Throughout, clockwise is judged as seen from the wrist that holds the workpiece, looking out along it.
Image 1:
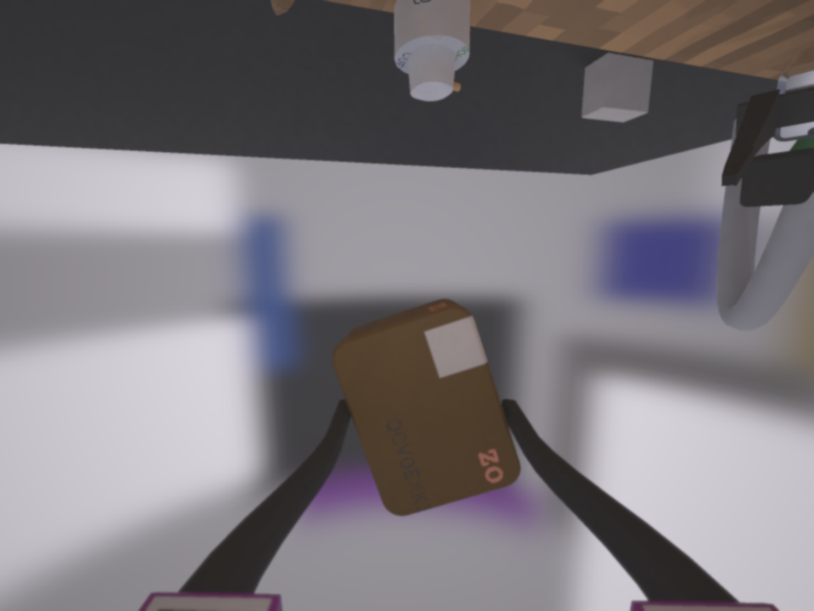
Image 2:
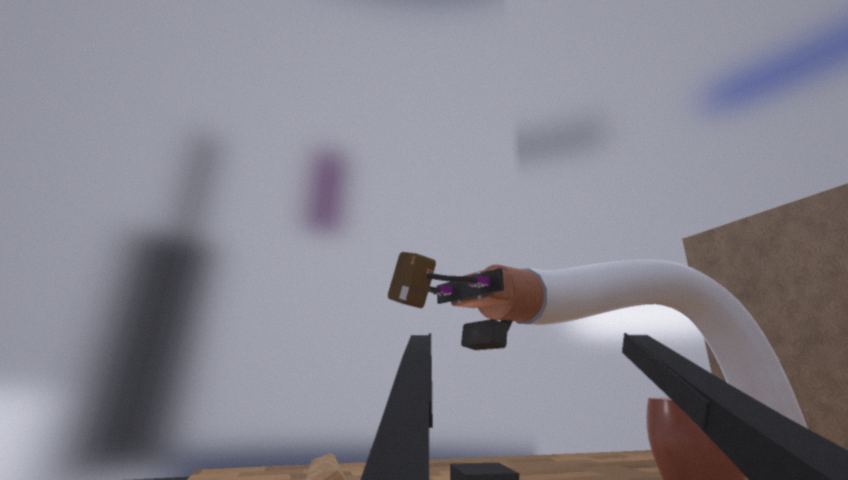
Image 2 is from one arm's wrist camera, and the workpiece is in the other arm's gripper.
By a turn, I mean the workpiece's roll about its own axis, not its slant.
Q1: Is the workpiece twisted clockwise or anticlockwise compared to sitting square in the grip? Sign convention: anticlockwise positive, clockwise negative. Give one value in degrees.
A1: 18
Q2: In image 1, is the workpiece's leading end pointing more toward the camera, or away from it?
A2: Away
